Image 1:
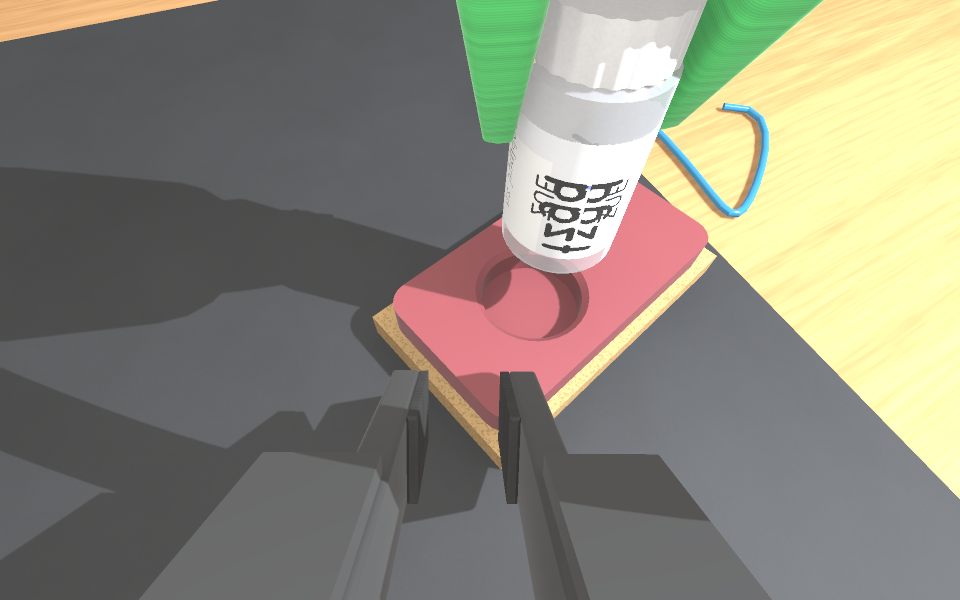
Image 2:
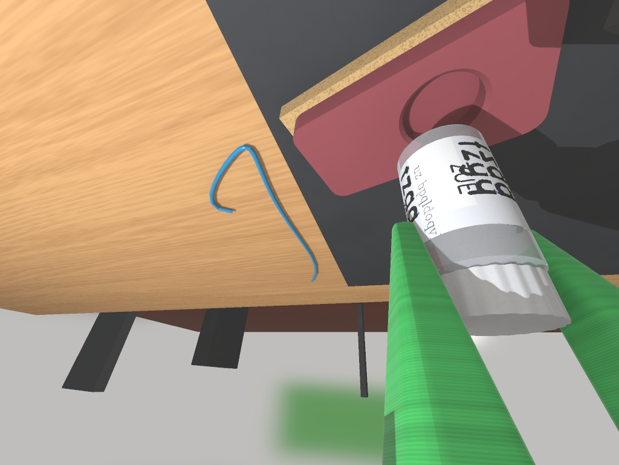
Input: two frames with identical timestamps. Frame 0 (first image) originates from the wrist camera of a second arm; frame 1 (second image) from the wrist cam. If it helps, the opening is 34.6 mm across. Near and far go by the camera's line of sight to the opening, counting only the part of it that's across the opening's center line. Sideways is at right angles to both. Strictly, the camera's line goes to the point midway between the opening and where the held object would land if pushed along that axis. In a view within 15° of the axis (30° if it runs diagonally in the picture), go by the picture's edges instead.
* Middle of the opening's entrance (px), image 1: [532, 290]
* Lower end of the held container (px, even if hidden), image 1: [555, 233]
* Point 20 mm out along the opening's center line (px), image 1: [540, 254]
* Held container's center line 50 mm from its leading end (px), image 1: [594, 78]
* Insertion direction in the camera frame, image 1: [-0.03, 0.54, 0.84]
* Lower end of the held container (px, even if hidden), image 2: [437, 156]
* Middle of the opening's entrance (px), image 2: [442, 114]
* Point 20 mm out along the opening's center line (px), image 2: [453, 142]
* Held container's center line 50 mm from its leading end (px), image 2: [471, 262]
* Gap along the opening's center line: 23.2 mm
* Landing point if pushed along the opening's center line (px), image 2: [426, 123]
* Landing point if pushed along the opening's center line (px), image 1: [544, 277]
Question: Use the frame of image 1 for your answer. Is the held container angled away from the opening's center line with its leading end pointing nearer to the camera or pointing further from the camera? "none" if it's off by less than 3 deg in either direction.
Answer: none
